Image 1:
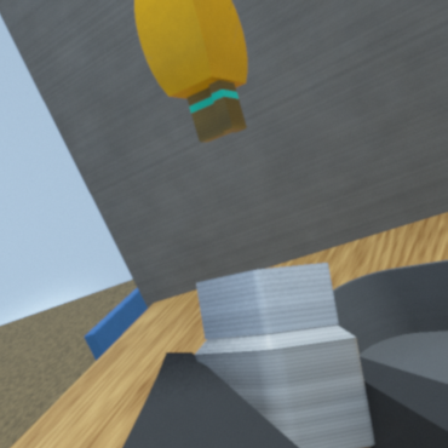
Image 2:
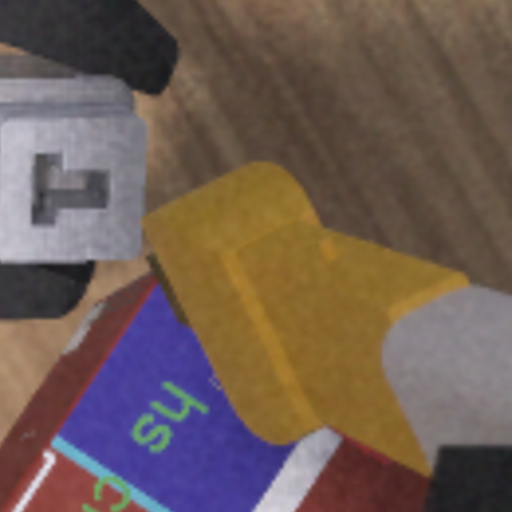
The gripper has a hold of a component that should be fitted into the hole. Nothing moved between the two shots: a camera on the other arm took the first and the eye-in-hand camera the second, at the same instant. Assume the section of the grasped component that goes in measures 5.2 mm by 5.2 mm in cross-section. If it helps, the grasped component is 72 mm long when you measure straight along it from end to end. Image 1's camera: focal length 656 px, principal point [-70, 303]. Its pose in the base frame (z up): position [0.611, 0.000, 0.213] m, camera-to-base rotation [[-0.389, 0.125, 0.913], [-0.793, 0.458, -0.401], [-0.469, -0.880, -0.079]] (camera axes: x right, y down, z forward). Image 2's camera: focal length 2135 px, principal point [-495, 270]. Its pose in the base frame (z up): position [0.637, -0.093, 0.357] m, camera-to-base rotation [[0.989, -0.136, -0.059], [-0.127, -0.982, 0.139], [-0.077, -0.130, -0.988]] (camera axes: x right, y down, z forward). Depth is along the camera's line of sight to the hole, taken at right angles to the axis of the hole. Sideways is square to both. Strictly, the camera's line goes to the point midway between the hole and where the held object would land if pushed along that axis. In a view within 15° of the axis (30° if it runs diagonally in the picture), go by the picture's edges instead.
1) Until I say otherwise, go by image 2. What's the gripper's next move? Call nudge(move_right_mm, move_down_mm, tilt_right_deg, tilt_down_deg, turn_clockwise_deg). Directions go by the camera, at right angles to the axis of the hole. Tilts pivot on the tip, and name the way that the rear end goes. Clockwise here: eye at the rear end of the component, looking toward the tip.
nudge(-4.0, -1.1, 0, 8, 27)
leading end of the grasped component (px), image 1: [221, 135]
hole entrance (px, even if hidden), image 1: [259, 273]
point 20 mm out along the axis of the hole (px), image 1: [234, 123]
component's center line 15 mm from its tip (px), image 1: [191, 31]
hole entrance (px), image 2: [70, 190]
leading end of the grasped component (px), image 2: [194, 271]
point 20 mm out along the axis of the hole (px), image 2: [139, 256]
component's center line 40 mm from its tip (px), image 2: [427, 371]
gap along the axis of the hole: 19.7 mm
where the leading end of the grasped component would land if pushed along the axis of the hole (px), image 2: [121, 205]
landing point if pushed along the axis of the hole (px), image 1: [244, 277]
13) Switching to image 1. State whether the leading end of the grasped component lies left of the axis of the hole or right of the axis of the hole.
left
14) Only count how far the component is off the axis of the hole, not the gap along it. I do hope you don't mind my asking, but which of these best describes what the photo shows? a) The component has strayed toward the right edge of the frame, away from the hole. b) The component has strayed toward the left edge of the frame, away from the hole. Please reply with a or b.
b
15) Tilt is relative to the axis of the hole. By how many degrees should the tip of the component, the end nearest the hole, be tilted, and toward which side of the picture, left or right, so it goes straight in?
6° to the left
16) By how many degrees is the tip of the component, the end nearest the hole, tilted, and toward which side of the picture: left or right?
6° to the right
